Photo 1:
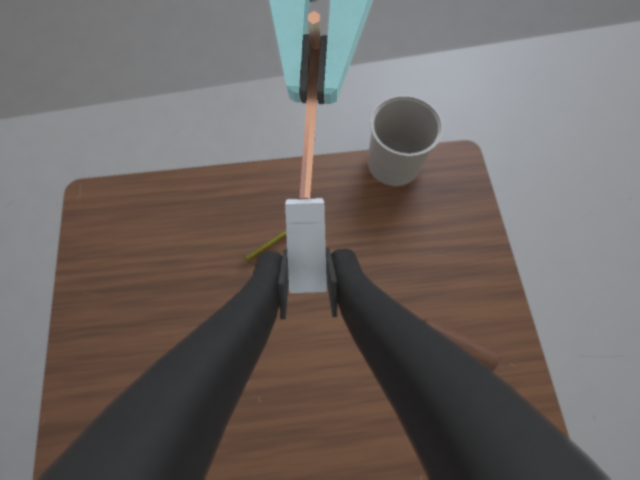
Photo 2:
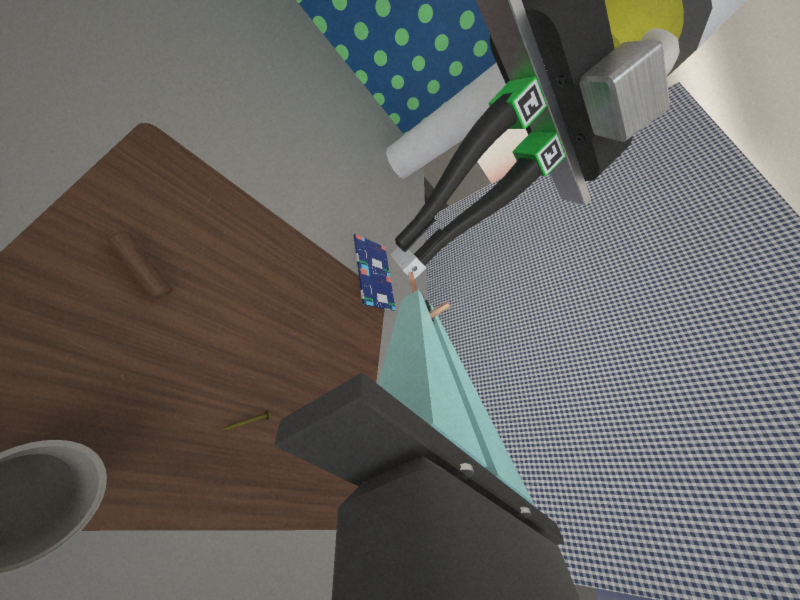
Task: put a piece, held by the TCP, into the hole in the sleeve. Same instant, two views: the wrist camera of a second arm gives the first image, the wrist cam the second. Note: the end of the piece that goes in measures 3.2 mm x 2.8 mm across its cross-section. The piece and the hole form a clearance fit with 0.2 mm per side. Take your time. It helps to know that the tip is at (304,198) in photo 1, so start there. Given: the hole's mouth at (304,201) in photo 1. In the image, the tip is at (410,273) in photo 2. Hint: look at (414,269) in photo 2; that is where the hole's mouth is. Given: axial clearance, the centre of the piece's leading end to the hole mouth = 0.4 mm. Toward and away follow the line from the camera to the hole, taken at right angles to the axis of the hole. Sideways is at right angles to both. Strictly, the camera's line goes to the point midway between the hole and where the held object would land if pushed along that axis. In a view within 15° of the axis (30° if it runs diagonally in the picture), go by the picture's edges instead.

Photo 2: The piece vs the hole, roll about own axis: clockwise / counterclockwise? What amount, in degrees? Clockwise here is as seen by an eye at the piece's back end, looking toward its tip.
Hard to tell from this view: somewhere between 19° clockwise and 22° counterclockwise. I'd look again from closer, or from another side.
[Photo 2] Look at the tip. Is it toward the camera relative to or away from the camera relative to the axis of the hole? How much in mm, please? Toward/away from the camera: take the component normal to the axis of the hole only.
0 mm
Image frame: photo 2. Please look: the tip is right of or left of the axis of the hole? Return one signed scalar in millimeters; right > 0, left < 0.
-3
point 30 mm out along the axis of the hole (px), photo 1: (300,83)
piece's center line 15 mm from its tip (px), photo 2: (413,287)
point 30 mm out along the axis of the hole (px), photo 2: (436,294)
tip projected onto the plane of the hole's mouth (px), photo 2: (410,273)
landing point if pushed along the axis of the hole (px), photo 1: (304,199)
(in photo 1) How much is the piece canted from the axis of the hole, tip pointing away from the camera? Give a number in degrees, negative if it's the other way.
-13
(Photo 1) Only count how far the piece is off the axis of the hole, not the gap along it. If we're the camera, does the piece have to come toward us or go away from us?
toward us
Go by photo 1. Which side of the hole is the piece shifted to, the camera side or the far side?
The far side, 3 mm.
